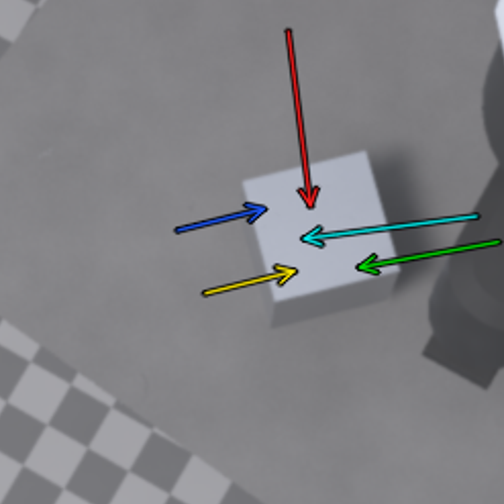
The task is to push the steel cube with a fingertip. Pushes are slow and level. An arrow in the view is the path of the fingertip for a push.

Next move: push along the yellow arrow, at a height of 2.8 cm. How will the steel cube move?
It slides, and turns counterclockwise by about 20° (seen from above).
